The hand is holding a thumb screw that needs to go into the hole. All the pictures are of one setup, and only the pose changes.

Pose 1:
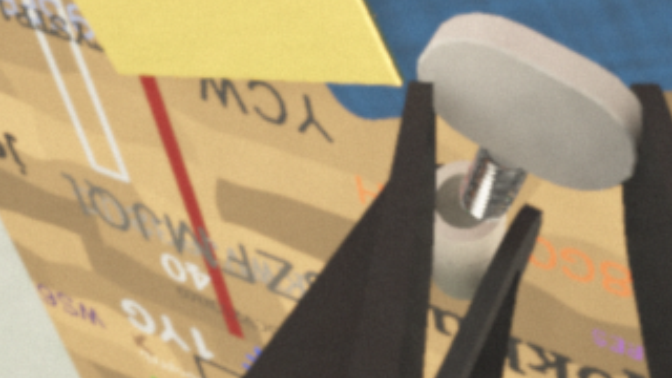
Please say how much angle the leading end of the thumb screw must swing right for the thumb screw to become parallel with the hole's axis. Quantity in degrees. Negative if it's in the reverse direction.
13

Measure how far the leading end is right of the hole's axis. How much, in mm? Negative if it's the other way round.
2

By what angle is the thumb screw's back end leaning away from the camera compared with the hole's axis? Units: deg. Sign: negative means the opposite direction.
8
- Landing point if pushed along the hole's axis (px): (484, 220)

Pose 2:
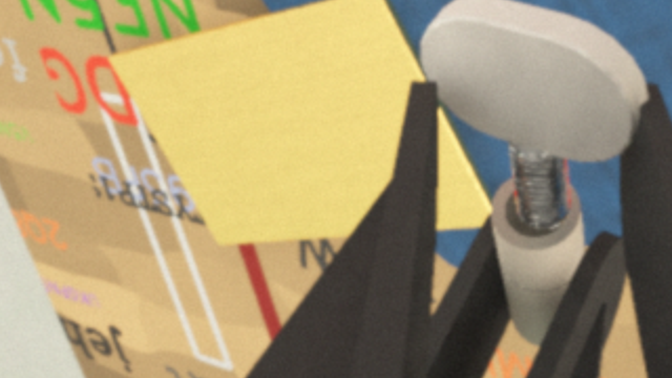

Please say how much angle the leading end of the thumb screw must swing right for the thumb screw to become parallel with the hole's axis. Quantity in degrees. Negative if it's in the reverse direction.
1

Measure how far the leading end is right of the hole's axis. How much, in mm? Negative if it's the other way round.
1

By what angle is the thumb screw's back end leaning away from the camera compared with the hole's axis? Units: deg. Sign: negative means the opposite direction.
9
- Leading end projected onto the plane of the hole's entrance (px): (544, 214)

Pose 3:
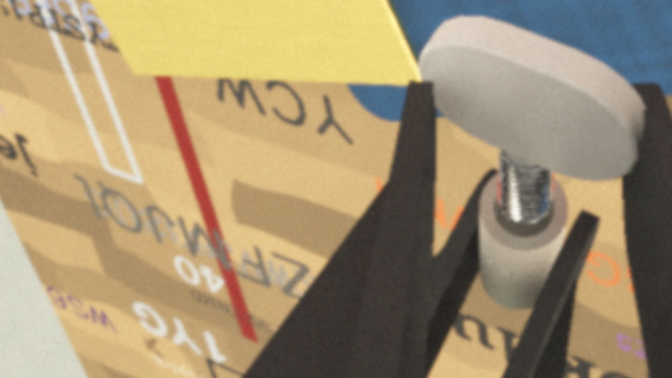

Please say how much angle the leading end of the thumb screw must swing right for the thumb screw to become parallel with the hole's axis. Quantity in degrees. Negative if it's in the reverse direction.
-1

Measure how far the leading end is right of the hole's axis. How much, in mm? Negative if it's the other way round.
0

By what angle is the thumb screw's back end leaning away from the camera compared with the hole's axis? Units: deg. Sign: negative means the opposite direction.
9
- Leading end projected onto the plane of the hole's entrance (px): (524, 207)

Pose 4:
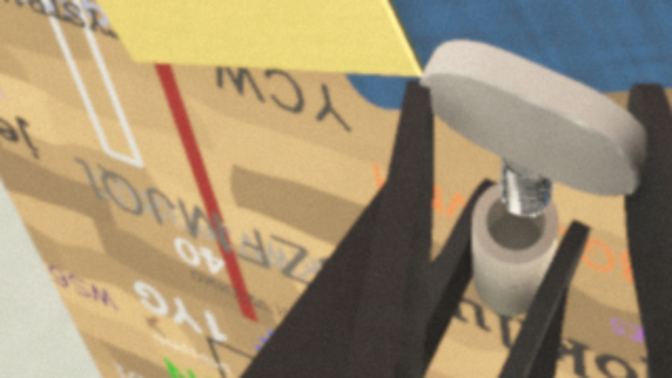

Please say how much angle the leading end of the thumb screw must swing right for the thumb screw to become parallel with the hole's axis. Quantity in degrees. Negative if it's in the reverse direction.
0

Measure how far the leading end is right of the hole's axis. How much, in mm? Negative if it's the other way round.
1

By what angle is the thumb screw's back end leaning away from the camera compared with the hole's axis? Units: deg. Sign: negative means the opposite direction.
1
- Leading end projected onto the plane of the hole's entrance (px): (524, 208)

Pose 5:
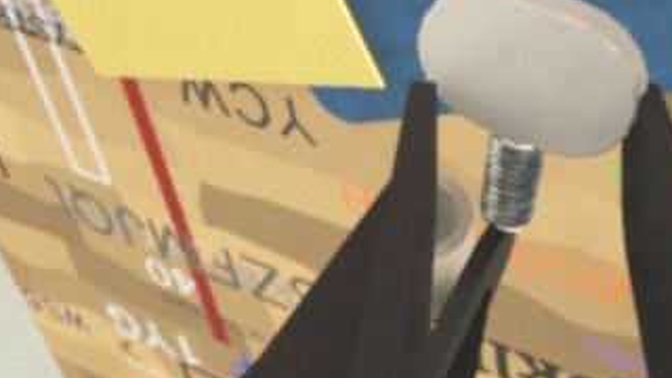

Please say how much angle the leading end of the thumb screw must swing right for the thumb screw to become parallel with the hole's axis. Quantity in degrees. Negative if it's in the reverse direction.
7

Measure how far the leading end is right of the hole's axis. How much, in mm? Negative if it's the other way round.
8

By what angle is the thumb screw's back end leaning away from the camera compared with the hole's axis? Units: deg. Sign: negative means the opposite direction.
28
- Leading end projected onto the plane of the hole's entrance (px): (505, 217)

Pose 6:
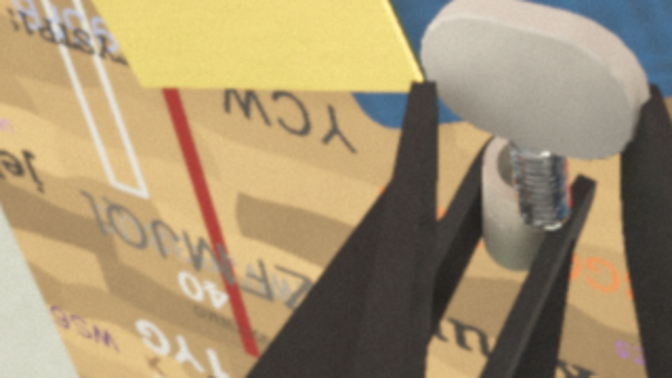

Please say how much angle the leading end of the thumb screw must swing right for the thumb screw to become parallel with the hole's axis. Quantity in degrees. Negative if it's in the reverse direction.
-8

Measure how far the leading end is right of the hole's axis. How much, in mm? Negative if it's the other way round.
3

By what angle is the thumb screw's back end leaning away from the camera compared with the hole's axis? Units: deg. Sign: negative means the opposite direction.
19
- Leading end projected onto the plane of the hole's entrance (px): (540, 236)

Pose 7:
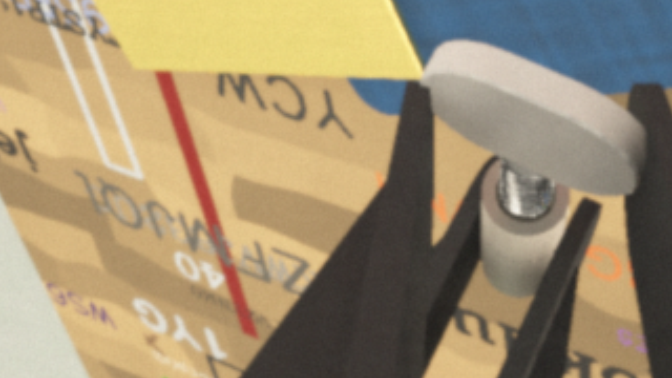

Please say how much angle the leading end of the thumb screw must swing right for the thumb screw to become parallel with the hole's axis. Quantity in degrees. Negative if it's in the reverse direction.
0

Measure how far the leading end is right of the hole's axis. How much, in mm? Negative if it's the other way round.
0

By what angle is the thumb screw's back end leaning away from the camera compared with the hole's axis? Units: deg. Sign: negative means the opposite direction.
0
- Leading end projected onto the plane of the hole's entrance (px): (526, 192)
